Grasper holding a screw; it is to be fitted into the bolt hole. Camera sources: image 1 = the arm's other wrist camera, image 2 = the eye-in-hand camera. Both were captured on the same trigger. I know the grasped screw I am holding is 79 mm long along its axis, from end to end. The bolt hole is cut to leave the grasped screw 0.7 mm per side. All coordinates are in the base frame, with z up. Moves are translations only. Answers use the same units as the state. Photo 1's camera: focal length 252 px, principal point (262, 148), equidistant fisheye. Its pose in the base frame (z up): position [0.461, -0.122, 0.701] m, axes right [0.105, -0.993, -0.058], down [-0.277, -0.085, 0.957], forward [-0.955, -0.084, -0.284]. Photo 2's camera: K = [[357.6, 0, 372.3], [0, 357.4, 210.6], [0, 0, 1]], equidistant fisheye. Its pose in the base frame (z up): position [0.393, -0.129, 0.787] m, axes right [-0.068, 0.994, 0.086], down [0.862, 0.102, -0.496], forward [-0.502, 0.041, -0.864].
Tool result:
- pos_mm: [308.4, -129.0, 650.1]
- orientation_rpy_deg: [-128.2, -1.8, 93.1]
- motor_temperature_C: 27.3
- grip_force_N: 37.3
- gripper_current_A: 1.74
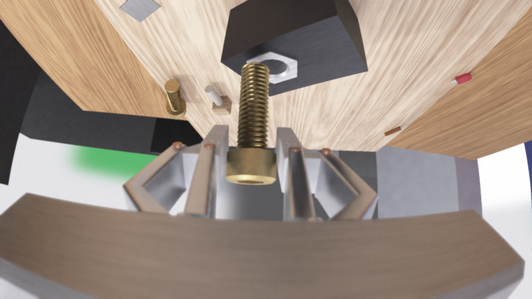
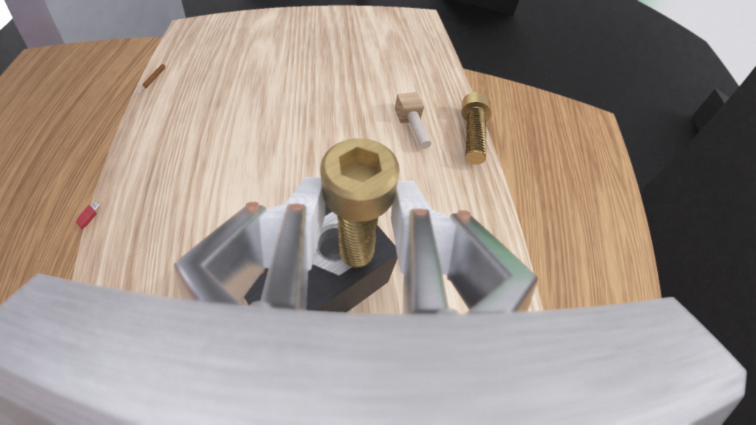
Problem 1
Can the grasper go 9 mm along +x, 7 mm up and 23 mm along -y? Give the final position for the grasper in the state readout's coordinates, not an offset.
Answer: [317.4, -152.0, 657.1]

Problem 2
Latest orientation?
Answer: [-128.2, -1.8, 93.1]
